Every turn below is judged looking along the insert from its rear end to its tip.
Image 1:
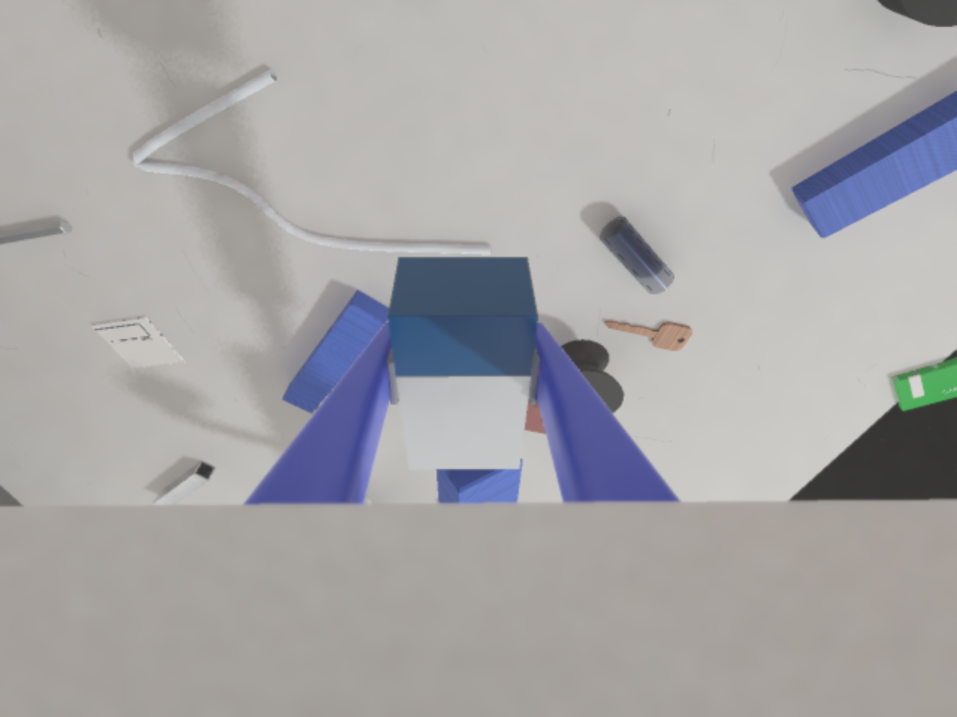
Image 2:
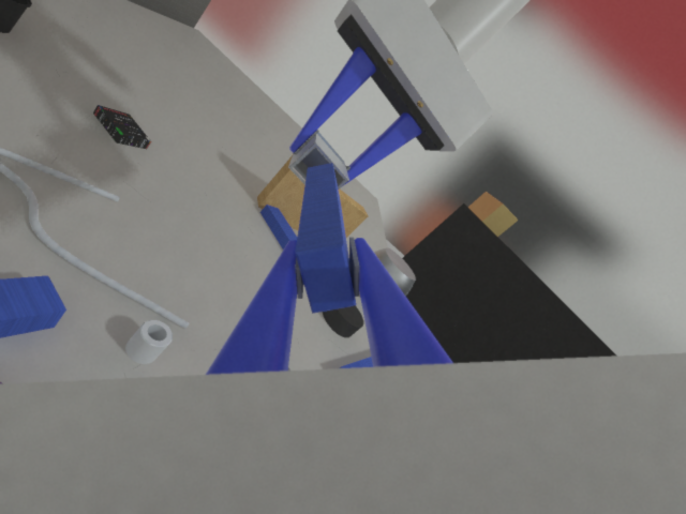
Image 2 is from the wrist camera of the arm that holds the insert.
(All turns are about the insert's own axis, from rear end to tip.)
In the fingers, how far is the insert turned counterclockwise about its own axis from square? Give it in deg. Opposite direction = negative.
10

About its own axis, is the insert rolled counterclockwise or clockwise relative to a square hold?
Counterclockwise
